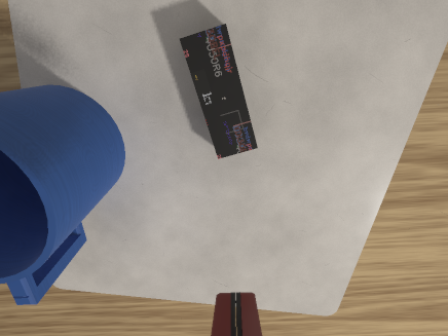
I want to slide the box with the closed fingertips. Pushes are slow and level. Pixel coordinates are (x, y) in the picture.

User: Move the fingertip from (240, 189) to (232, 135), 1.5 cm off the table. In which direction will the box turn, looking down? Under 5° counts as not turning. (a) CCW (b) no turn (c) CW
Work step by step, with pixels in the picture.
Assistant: In the picture, it goes mostly up.
The center of mass is at (222, 95).
The push's line passes through the center of mass.
Pushing up, through the center of mass, slides it with almost no turn.
Answer: b
